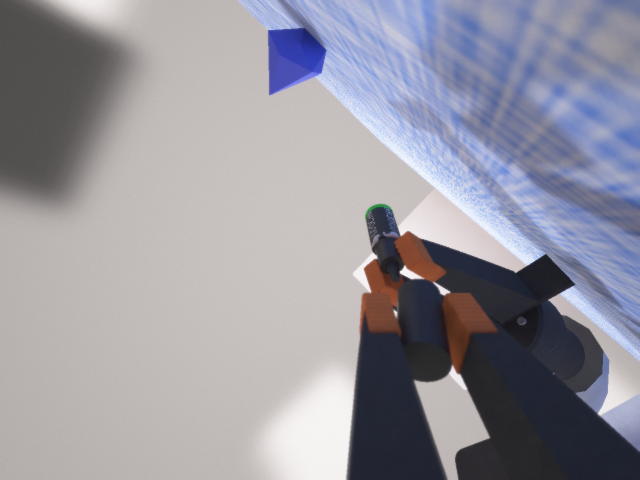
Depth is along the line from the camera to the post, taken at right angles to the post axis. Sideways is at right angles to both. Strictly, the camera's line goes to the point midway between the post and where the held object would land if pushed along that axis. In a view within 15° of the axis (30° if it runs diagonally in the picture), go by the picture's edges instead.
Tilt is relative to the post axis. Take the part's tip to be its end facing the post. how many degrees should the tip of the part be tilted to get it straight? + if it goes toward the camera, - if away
+15°
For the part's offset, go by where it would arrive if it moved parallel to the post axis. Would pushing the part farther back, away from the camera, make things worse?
No
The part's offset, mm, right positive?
7.5 mm
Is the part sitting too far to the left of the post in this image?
No
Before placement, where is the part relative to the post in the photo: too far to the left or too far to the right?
It's too far to the right.
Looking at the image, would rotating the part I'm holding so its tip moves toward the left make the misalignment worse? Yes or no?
No
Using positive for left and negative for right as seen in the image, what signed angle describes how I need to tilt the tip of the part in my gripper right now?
9°
